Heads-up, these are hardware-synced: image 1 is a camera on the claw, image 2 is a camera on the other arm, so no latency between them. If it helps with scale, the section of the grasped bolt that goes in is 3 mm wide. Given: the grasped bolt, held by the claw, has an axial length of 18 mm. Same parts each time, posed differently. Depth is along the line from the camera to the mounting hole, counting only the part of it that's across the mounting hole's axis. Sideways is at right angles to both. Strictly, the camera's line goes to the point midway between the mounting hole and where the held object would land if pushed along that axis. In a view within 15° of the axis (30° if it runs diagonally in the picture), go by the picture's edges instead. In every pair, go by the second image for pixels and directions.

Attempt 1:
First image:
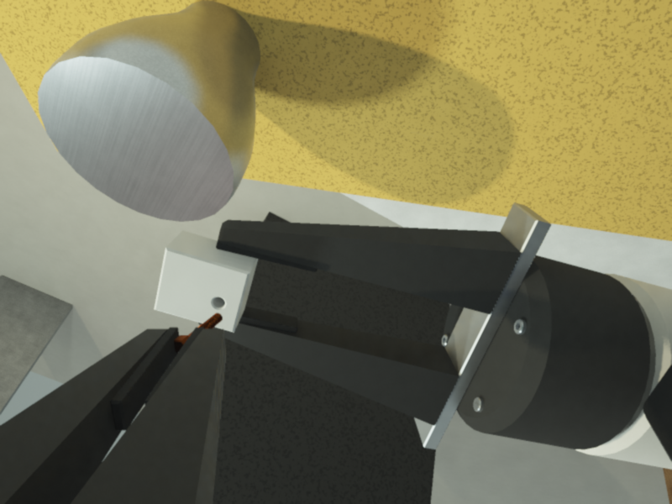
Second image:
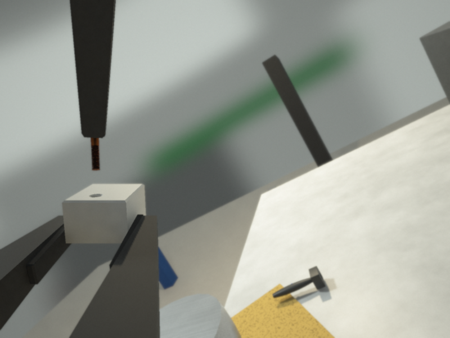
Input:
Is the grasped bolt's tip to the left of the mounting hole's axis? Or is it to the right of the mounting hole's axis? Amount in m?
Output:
Right, 0.0007 m
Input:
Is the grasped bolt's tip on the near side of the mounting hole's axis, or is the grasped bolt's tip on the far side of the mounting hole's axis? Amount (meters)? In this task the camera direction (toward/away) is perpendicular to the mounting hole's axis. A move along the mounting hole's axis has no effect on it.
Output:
Near side, 0.0030 m
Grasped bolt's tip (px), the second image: (96, 170)
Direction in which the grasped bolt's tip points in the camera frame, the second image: [0.09, 0.99, -0.13]

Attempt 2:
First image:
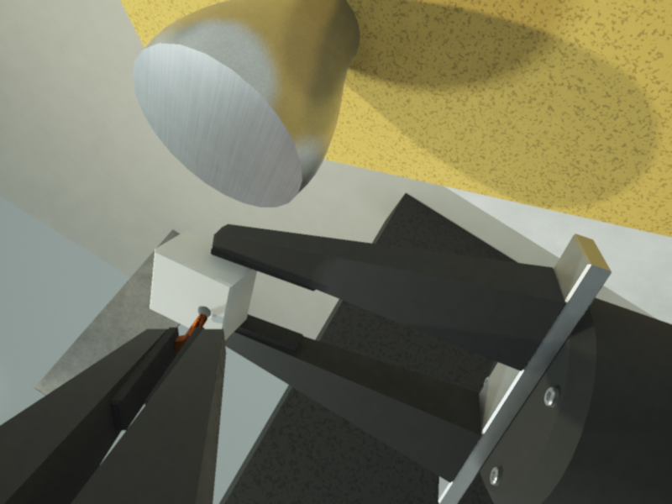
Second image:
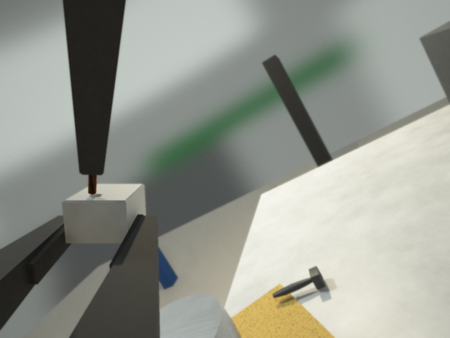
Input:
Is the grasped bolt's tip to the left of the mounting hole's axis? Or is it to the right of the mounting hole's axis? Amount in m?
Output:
Left, 0.0012 m
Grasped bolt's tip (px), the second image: (92, 192)
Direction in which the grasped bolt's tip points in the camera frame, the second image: [-0.20, 0.88, 0.43]

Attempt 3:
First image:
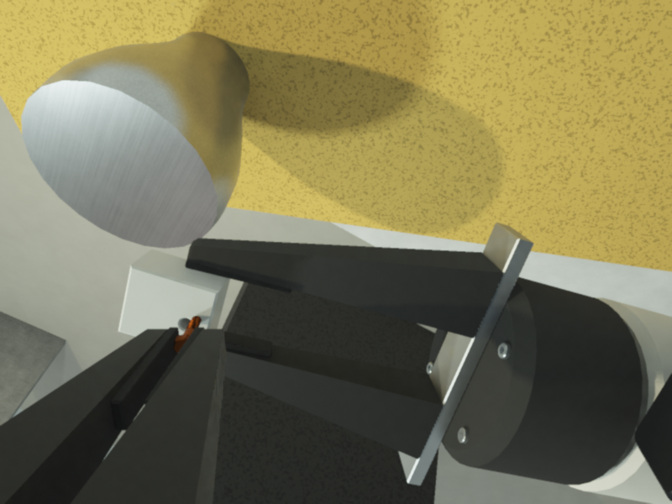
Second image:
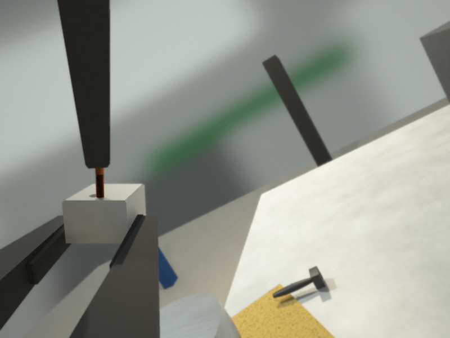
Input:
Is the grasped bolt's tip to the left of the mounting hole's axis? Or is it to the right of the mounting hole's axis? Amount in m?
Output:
Right, 0.0015 m
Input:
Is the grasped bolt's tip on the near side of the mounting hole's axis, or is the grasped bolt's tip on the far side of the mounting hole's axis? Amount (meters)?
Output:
Near side, 0.0037 m
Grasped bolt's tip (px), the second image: (100, 196)
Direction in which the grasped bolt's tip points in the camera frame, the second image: [-0.08, 0.96, 0.28]

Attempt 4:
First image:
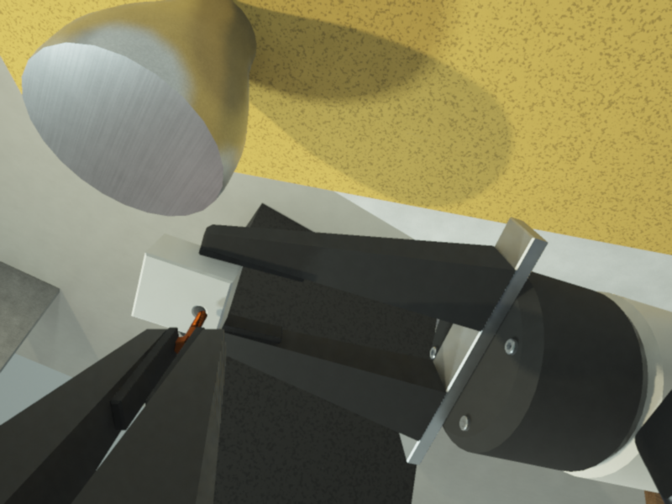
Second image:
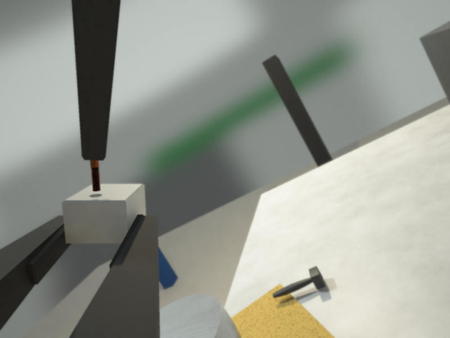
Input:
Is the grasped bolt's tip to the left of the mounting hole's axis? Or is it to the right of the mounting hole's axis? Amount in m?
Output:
Right, 0.0004 m
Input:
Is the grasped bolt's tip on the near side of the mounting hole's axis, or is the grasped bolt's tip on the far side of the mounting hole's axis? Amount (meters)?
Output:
Near side, 0.0018 m
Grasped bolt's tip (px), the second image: (96, 190)
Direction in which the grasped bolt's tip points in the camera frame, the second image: [0.00, 0.98, 0.19]

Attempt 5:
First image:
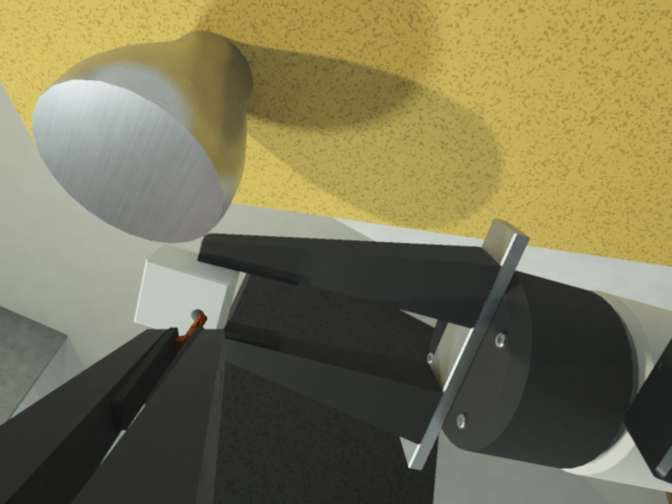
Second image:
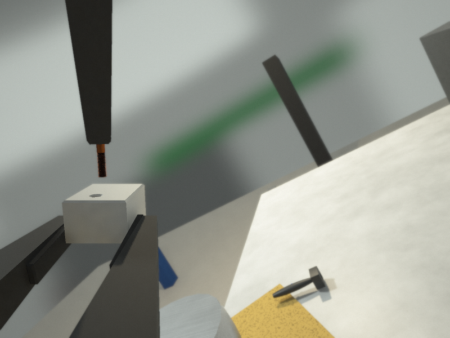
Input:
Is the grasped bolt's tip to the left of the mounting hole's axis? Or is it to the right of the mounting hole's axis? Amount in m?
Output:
Right, 0.0027 m
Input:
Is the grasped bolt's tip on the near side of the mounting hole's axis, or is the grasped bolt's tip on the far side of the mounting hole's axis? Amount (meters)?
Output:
Near side, 0.0043 m
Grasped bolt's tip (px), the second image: (102, 176)
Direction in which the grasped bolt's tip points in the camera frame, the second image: [-0.01, 0.98, 0.18]

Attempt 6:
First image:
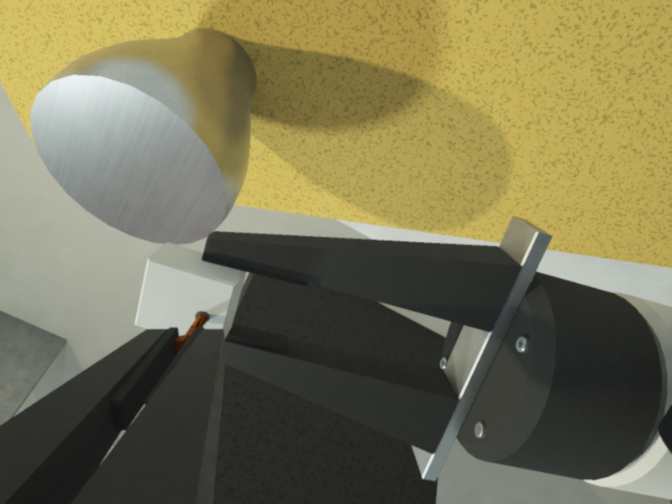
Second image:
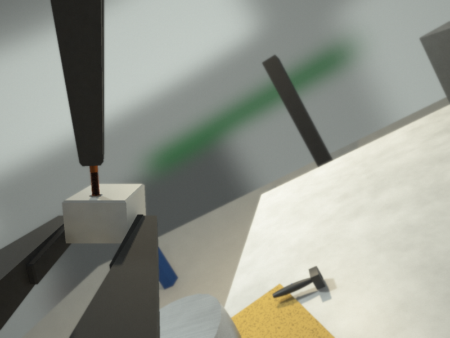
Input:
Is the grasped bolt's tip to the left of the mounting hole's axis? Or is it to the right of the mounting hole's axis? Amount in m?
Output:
0.0000 m
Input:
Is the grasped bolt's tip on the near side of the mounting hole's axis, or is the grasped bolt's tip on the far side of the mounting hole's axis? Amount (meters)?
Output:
0.0000 m
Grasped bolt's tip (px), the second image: (95, 195)
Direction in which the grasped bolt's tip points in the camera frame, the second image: [0.00, 0.98, 0.19]
